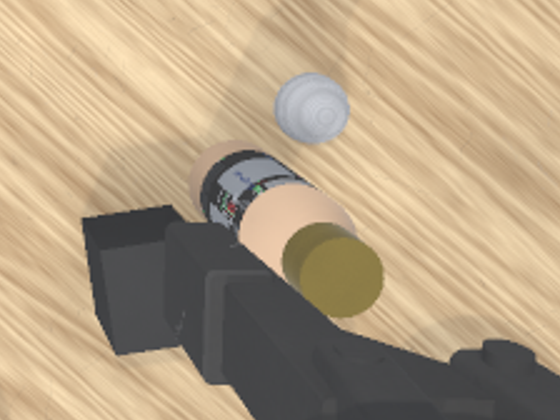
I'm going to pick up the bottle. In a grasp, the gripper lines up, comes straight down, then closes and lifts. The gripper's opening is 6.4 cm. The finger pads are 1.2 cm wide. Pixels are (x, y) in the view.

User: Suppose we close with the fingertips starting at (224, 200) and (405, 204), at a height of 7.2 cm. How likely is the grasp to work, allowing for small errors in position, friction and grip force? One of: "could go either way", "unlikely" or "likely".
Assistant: unlikely
